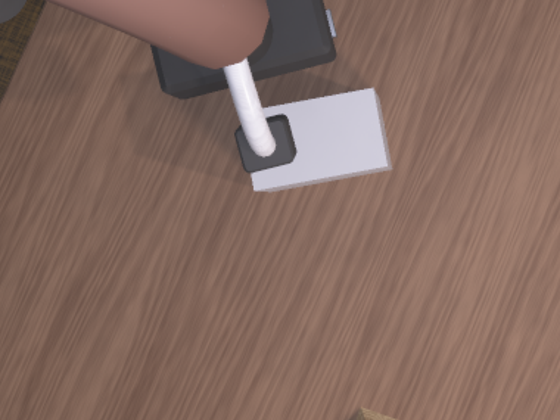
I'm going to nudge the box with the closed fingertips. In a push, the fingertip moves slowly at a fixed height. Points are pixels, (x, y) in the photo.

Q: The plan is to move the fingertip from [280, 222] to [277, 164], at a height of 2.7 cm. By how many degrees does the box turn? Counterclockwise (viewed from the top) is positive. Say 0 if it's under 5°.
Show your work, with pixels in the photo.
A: In the photo, it goes mostly up.
The center of mass is at [319, 142].
The push's line passes left of the center of mass.
Pushing up, left of the center of mass, turns it clockwise.
Answer: -19
